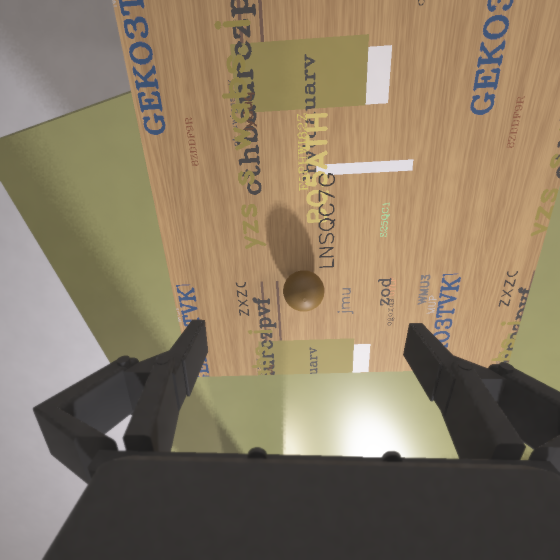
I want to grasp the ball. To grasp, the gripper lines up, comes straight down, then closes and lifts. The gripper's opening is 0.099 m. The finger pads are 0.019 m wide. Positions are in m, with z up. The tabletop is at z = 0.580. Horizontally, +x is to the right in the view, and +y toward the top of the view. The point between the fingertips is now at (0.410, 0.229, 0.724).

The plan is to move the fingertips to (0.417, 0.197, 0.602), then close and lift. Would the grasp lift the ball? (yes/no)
yes

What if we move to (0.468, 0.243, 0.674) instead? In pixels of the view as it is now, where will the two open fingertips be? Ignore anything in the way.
(314, 275) and (471, 277)

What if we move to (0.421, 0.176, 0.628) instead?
(252, 327) and (366, 329)

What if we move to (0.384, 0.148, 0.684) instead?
(194, 400) and (330, 402)

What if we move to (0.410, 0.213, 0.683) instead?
(225, 323) and (377, 325)
